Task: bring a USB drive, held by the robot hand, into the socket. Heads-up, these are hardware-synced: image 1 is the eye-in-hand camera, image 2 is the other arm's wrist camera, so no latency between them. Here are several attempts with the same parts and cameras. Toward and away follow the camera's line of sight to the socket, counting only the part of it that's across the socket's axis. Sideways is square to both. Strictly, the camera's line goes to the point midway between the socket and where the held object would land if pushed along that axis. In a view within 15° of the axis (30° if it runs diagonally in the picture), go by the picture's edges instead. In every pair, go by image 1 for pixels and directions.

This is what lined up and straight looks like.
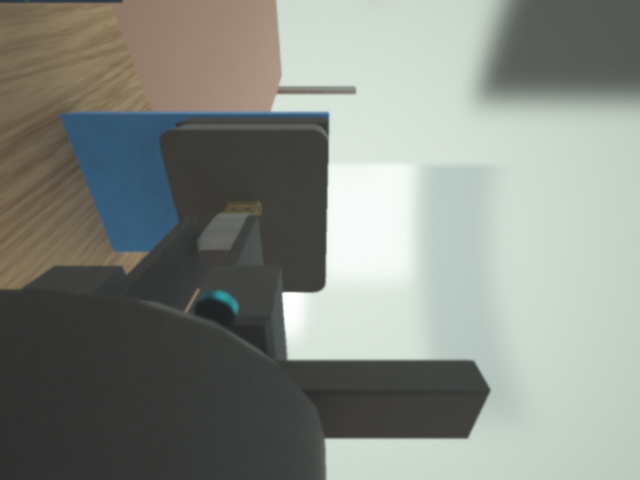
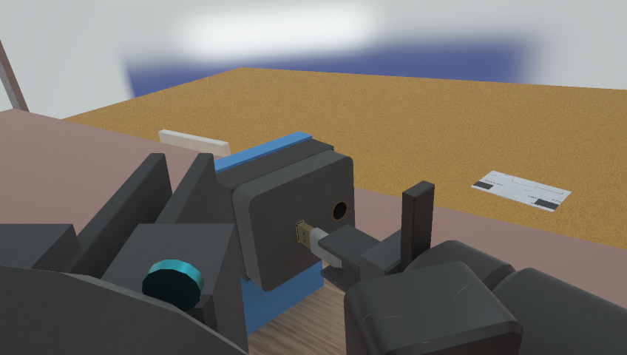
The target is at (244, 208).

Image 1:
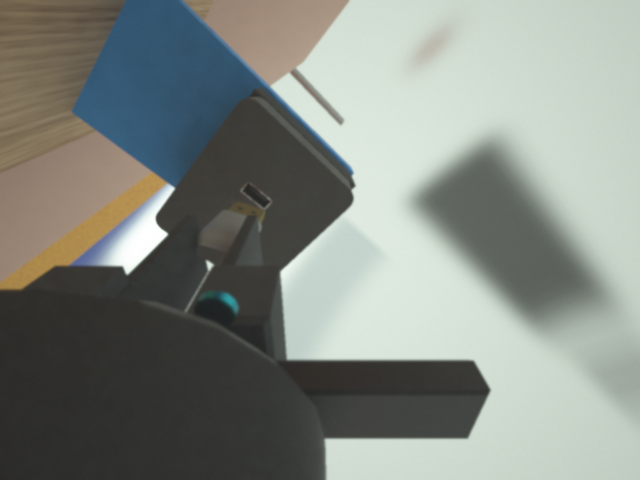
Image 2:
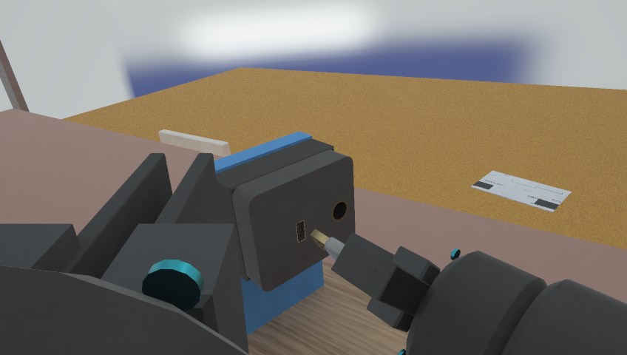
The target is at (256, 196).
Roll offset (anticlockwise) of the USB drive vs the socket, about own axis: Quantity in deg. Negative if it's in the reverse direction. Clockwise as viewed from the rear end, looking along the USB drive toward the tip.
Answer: 26.6
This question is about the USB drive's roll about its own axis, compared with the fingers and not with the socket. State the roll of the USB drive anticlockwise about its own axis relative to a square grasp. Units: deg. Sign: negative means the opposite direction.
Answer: -16.7
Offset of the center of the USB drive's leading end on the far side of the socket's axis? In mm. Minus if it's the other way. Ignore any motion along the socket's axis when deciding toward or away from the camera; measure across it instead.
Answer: 1.8
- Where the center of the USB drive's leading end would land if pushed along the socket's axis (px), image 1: (255, 199)
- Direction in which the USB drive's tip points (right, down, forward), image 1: [0.09, -0.44, 0.89]
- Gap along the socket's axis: 11.5 mm

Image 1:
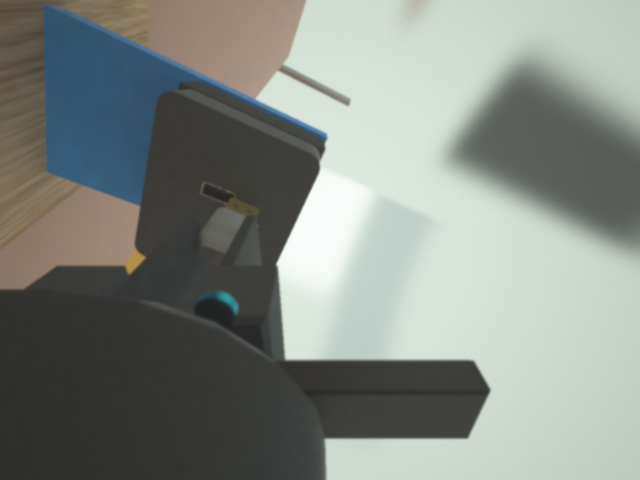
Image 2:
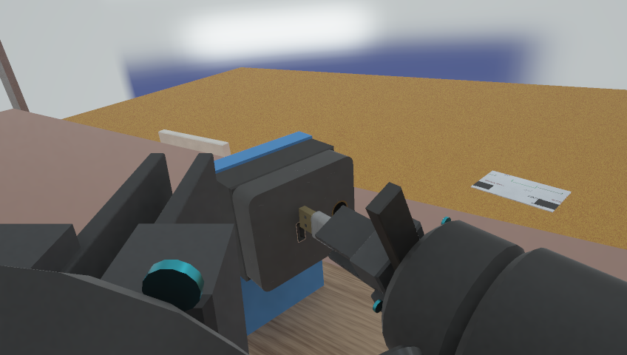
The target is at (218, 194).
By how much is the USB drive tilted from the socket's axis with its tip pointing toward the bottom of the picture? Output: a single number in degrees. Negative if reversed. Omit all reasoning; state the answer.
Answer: 0.0
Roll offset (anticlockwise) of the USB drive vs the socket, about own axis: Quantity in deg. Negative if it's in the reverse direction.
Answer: -1.9
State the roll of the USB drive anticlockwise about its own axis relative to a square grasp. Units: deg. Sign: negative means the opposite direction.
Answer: -26.2
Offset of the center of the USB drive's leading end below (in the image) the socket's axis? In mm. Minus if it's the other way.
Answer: 4.7
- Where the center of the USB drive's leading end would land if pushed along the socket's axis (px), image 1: (245, 204)
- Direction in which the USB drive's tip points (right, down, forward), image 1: [0.00, -0.48, 0.87]
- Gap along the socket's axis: 2.8 mm

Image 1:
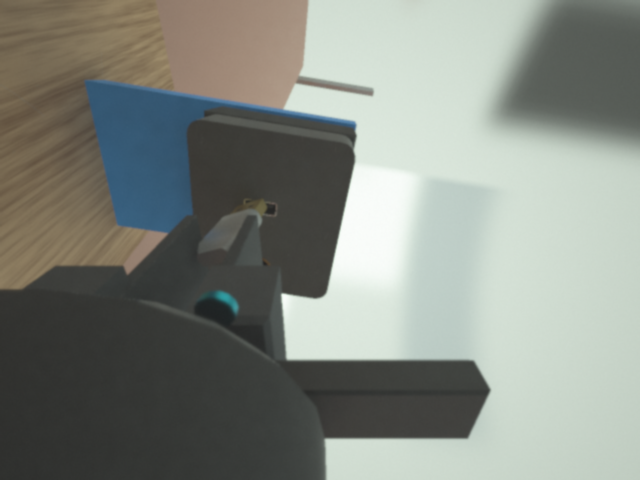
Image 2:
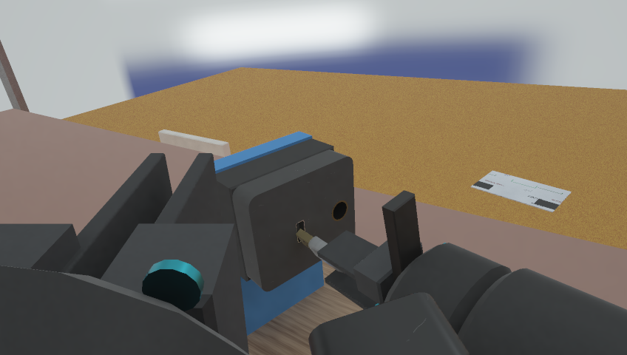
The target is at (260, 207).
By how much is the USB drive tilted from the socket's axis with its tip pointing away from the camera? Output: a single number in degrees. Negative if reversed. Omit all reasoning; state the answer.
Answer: -3.0
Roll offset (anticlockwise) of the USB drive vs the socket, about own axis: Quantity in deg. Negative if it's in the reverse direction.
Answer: 28.1
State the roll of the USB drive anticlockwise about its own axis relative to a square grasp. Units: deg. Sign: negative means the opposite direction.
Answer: 19.9
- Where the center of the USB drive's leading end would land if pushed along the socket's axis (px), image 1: (252, 206)
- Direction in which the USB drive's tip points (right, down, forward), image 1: [0.12, -0.49, 0.86]
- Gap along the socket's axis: 0.6 mm

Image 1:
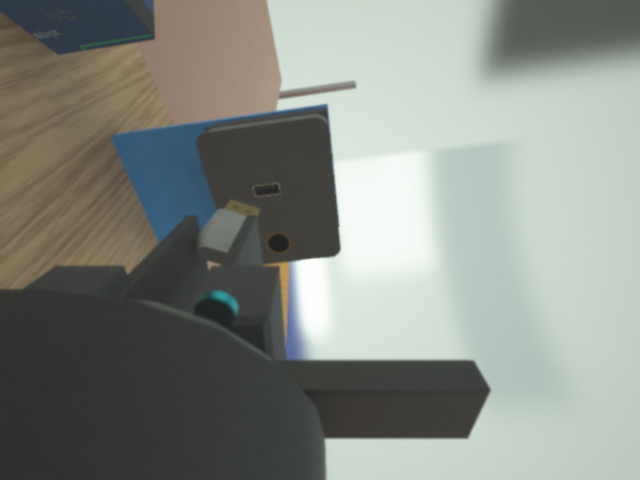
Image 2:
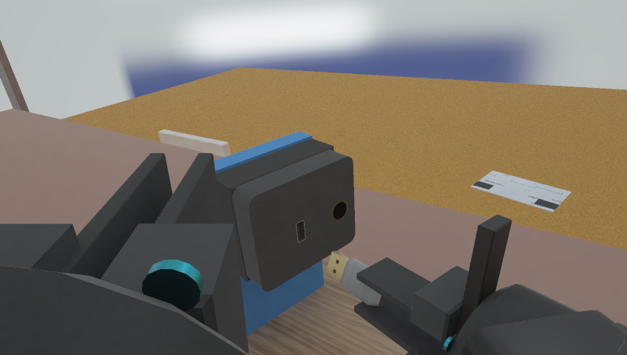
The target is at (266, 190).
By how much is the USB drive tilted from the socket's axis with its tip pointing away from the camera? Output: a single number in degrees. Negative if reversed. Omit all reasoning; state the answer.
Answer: 0.0
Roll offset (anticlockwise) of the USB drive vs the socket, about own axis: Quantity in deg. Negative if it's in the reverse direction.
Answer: -27.1
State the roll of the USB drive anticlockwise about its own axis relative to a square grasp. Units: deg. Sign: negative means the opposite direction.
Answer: -19.8
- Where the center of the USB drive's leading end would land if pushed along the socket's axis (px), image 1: (257, 186)
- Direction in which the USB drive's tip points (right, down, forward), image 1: [0.00, -0.47, 0.88]
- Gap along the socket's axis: 28.2 mm
